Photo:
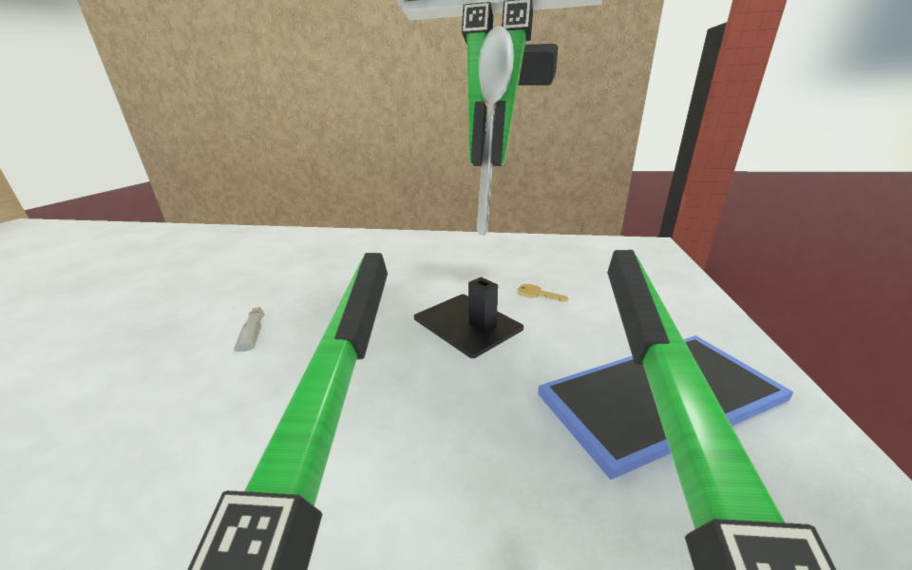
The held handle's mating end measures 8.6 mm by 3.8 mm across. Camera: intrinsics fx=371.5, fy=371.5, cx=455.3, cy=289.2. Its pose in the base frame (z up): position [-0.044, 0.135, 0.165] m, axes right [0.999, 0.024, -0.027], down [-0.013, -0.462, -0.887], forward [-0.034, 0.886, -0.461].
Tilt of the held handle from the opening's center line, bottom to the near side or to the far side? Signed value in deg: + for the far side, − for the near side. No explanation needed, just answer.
-10.0
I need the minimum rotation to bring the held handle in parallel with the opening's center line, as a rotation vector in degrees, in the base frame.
[10, -4, 0]
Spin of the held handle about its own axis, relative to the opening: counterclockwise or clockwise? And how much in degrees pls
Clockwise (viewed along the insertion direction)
Hard to tell from this view: probably between 11.0° clockwise and 27.0° counterclockwise. I'd look again from closer, or from another side.
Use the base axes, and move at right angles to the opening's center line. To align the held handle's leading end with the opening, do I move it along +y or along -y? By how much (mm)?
0.9 mm +y
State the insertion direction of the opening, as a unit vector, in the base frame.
[0.00, 0.00, -1.00]
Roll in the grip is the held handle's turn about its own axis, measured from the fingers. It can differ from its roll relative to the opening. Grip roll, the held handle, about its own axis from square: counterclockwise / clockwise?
Clockwise
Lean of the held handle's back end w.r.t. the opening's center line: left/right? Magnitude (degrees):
3.9° right
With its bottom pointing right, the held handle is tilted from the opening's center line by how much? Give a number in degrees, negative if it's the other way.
-3.9
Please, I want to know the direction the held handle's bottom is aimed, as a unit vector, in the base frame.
[-0.08, -0.17, -0.98]
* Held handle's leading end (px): x=481, y=234
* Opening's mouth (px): x=483, y=283
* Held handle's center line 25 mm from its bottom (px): x=484, y=197
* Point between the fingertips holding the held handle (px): x=486, y=164
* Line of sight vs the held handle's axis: 80.9°
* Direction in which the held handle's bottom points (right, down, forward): [-0.05, 0.95, 0.30]
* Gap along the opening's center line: 38.1 mm
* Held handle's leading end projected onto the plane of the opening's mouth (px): x=481, y=283
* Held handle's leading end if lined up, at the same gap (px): x=483, y=234
